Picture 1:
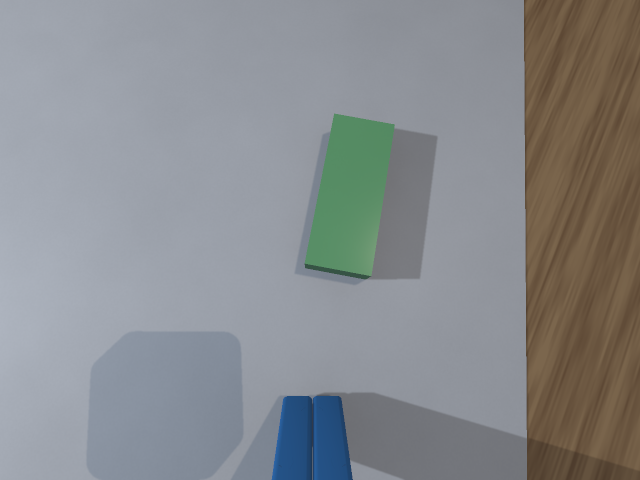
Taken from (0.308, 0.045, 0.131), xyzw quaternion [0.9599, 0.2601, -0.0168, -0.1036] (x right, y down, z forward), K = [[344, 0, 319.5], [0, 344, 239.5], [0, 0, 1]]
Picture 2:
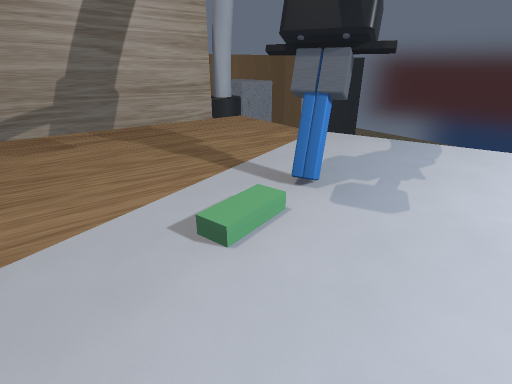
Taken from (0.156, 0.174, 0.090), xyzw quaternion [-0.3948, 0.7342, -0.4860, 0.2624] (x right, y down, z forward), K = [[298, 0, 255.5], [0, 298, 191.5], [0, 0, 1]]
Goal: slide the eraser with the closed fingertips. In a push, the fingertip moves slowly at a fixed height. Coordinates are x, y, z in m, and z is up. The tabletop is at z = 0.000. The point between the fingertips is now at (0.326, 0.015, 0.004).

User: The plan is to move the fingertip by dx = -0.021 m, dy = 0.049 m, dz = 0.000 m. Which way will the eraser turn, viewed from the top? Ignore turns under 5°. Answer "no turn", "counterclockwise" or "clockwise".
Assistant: no turn

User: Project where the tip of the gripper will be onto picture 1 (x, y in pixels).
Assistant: (330, 263)
